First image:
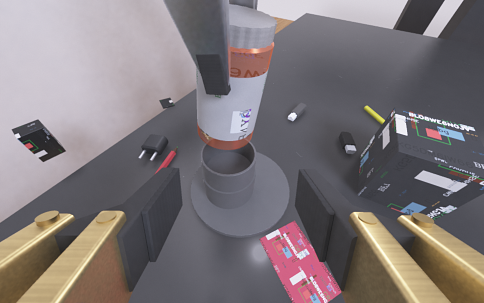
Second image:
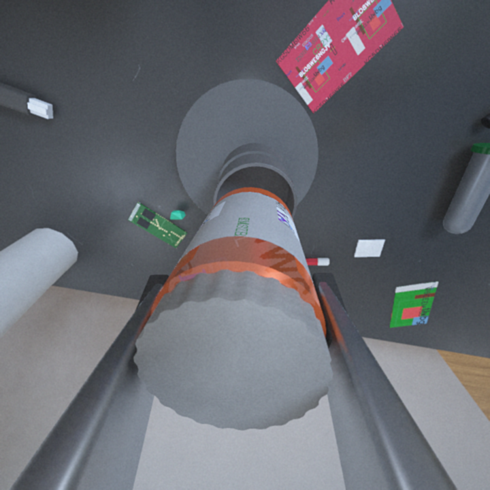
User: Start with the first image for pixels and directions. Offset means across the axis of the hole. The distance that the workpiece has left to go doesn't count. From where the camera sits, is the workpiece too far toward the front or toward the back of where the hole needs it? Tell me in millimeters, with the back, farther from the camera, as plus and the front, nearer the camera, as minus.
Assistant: +5 mm
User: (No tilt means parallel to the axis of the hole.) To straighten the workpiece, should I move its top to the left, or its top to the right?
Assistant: Top to the left
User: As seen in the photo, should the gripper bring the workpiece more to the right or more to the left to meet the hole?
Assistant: It should bring it more to the right.
